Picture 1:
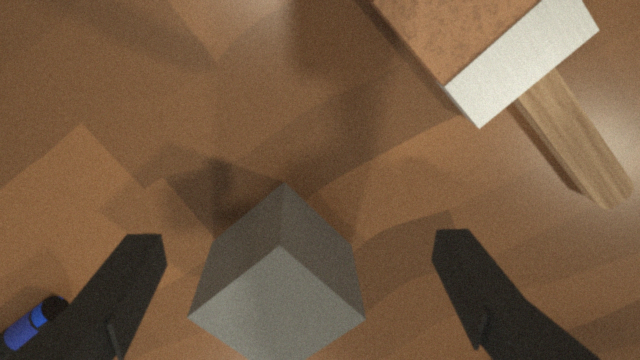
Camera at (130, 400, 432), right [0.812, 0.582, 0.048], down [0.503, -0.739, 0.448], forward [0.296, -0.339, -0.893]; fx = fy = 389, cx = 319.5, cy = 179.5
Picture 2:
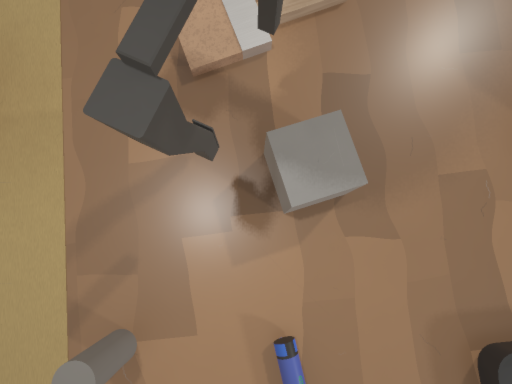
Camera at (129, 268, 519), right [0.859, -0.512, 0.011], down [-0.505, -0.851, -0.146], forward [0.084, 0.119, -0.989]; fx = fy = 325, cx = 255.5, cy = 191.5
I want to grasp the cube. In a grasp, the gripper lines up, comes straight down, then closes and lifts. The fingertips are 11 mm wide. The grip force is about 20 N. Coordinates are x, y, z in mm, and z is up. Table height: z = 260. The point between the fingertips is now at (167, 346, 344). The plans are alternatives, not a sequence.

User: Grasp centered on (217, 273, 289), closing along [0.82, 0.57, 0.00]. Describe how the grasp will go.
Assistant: It slips out as the fingers close.

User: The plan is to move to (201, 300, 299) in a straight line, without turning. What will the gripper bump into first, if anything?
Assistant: The cube

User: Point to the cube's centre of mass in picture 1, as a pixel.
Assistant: (280, 276)
